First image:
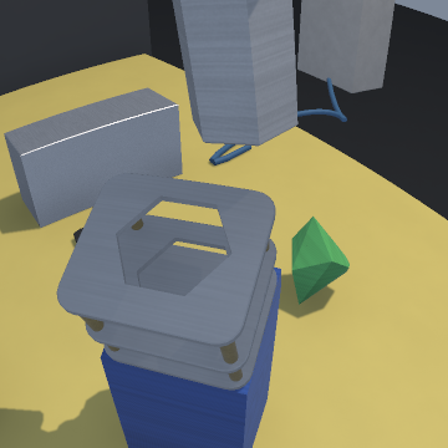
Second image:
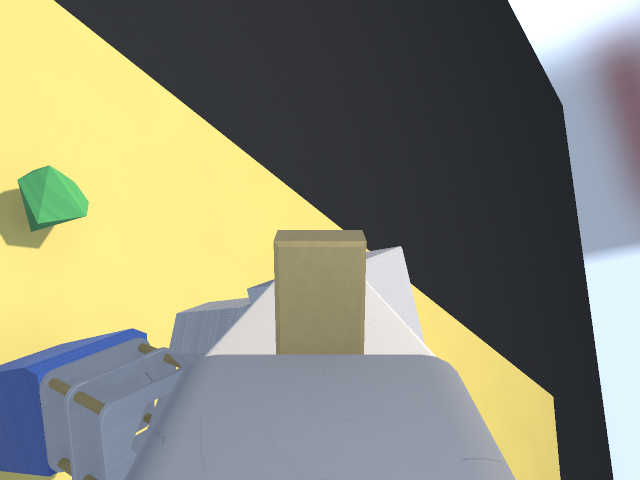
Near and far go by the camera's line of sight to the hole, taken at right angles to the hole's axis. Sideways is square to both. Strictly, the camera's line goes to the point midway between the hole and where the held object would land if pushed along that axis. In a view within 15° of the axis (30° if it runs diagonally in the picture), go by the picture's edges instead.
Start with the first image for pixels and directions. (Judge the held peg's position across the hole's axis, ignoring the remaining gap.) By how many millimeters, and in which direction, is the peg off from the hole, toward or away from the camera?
32.8 mm away from the camera
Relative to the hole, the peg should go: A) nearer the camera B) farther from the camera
A
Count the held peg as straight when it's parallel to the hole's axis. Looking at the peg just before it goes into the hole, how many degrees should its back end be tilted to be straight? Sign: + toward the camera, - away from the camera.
+18°
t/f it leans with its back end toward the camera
false
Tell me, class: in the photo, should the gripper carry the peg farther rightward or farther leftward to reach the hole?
It should carry it farther leftward.
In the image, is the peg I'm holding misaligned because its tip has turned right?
No
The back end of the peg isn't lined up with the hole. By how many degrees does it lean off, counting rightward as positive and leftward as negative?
+3°
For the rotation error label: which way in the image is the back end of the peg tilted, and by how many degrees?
Right, 3°
